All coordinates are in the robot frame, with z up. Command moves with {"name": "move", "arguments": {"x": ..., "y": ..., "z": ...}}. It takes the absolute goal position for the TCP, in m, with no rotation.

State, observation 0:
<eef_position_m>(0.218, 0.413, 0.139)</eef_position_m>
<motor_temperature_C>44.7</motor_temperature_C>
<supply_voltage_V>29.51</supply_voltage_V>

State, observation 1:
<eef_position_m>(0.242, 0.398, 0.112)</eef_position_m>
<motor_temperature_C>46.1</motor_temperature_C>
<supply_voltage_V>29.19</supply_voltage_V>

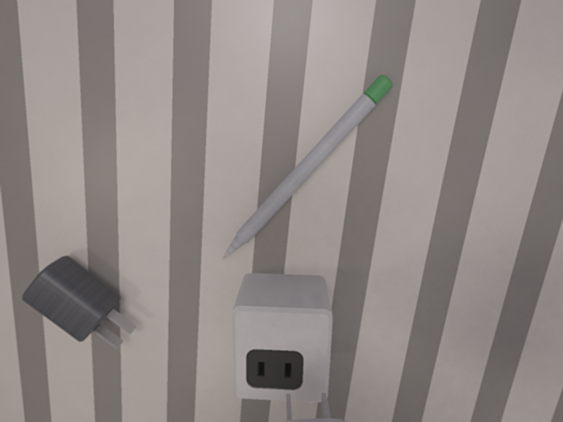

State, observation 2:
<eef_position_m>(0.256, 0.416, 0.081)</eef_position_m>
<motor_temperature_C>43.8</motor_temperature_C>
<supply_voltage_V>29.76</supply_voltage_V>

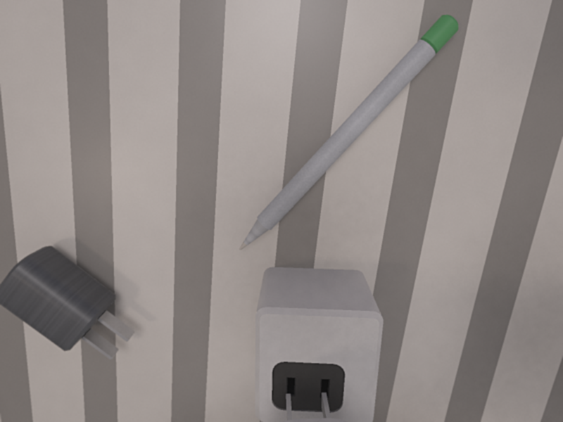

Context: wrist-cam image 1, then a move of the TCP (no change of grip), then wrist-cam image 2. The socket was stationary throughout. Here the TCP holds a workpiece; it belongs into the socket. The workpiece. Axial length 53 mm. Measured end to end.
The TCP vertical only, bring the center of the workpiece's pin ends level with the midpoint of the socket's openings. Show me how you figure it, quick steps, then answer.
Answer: Now at (0.256, 0.416, 0.081)
Move by (0.000, 0.000, -0.006)
x: 0.256 + 0.000 = 0.256
y: 0.416 + 0.000 = 0.416
z: 0.081 - 0.006 = 0.075
=> {"name": "move", "arguments": {"x": 0.256, "y": 0.416, "z": 0.075}}
